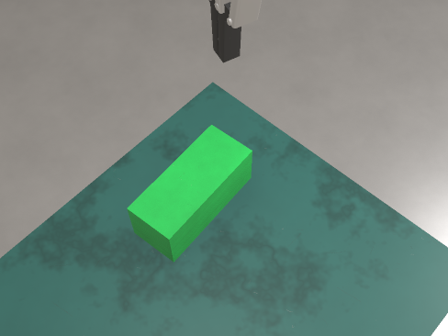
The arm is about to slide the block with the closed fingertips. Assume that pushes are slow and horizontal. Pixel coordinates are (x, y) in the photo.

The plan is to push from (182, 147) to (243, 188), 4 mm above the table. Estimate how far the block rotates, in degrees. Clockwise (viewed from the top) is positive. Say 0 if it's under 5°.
56

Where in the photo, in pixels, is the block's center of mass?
(193, 192)

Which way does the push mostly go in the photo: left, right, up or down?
right
